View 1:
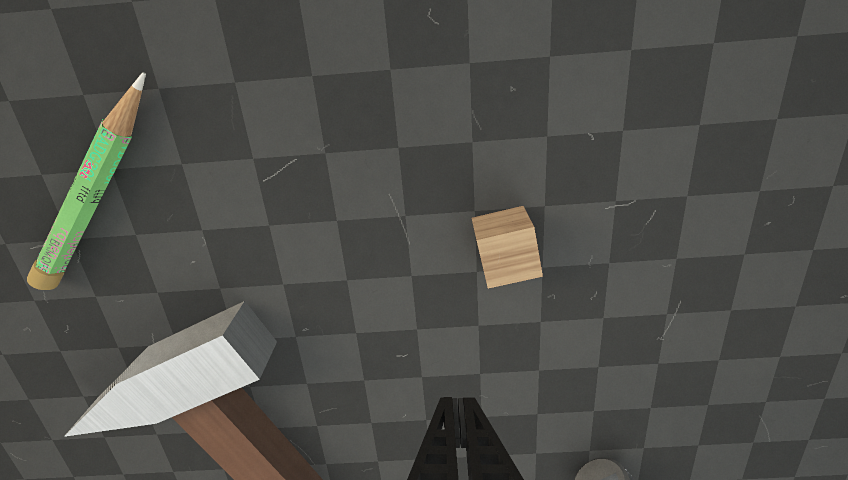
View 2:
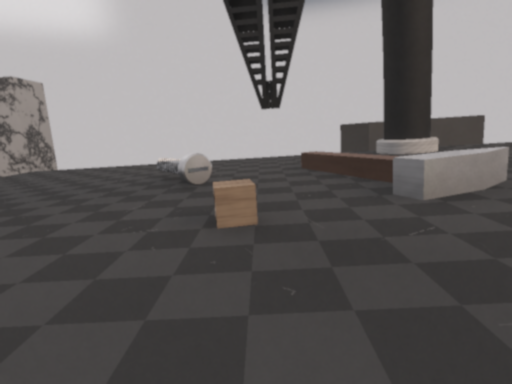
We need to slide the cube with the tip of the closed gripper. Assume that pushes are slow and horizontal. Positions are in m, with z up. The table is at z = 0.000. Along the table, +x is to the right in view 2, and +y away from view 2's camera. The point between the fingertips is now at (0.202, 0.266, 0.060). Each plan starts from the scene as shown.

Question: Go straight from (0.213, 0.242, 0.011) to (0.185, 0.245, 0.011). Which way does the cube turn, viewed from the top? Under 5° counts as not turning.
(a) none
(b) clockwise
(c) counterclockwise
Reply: c

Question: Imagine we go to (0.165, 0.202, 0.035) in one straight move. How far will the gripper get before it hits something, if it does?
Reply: All the way

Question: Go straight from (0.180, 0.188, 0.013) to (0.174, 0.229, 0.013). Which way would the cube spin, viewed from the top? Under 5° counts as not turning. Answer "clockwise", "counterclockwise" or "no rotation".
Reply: clockwise
